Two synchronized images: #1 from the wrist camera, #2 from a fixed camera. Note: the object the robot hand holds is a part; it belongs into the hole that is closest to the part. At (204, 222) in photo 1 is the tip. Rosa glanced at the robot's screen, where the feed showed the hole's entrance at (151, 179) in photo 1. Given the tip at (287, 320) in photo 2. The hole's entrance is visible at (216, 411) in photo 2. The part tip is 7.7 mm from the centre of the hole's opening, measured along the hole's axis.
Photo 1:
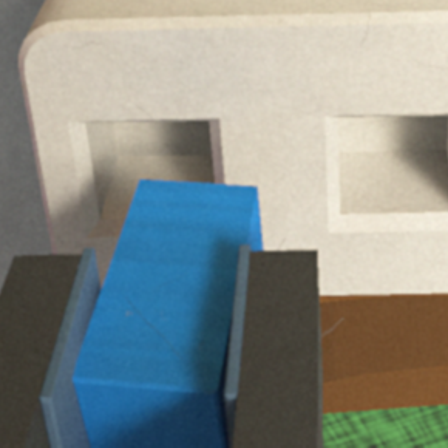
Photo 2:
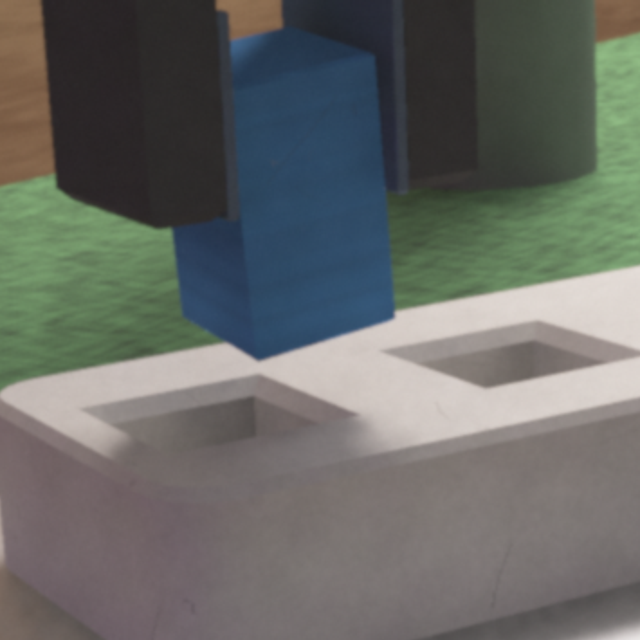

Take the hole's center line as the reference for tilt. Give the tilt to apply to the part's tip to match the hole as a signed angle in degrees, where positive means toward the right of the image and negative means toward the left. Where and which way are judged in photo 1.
-4°

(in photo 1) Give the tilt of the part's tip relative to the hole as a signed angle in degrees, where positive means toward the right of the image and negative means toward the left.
+4°

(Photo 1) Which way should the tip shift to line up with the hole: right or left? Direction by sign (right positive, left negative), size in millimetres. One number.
-8.0

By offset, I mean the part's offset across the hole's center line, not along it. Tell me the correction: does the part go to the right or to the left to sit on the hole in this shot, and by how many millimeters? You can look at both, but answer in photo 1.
To the left, 8.0 millimeters

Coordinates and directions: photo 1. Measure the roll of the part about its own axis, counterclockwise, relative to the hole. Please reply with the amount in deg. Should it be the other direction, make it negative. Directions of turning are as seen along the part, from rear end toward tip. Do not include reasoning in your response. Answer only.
0

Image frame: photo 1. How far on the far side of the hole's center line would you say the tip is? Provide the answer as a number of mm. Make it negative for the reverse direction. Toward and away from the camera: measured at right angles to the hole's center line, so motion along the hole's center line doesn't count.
-1.8

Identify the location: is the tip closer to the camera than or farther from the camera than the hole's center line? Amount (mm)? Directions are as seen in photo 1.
Closer, 1.8 mm

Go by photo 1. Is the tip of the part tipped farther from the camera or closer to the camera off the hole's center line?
Closer

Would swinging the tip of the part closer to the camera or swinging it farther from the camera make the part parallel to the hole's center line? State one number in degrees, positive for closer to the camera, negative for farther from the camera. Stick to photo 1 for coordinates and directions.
-7
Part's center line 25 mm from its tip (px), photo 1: (153, 421)
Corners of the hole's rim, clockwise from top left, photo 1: (82, 131), (207, 128), (216, 225), (97, 228)
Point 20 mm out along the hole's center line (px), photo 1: (121, 302)
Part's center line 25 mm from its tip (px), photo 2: (261, 65)
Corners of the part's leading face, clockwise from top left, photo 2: (182, 319), (315, 279), (395, 321), (257, 363)
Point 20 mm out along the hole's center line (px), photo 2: (202, 204)
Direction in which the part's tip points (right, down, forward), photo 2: [0.11, 0.90, 0.43]
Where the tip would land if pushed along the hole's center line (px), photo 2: (292, 397)
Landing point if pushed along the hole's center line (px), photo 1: (211, 179)

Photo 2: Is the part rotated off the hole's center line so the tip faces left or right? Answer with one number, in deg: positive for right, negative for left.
3

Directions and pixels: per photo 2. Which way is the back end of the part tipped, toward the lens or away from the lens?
Toward the lens

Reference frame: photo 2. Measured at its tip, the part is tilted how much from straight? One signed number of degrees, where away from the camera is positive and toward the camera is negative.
+8°

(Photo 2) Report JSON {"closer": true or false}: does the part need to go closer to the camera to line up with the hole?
{"closer": true}
